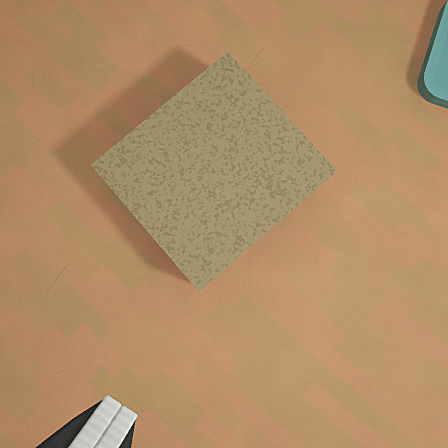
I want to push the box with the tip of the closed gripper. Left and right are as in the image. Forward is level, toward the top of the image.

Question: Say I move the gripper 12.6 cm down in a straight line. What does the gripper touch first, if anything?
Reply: Nothing
